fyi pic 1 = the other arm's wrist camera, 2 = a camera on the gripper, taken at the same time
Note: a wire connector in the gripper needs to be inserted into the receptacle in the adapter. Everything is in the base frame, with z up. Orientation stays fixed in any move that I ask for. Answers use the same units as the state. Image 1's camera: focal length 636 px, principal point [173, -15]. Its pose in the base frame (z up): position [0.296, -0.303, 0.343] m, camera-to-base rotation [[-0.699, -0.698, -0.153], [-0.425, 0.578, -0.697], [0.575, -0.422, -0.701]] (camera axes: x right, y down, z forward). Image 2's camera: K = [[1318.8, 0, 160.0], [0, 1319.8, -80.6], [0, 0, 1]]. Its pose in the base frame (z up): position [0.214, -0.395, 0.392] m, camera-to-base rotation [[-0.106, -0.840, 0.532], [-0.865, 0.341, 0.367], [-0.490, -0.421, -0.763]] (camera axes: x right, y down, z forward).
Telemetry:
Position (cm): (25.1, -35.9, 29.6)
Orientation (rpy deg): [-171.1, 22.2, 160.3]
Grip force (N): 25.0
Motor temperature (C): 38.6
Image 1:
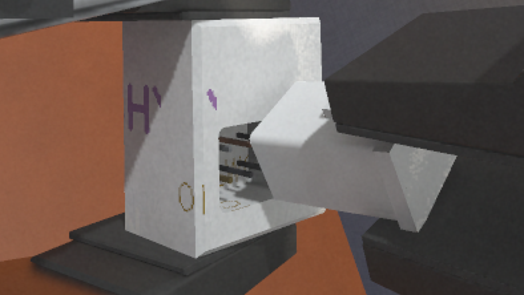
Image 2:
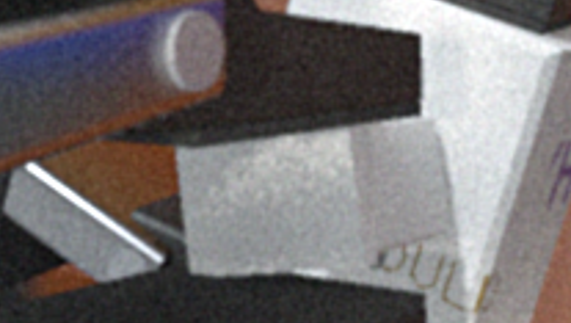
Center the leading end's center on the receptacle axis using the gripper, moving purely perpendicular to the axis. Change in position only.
(0.1, 0.5, -0.1)

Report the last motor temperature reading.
38.6 C
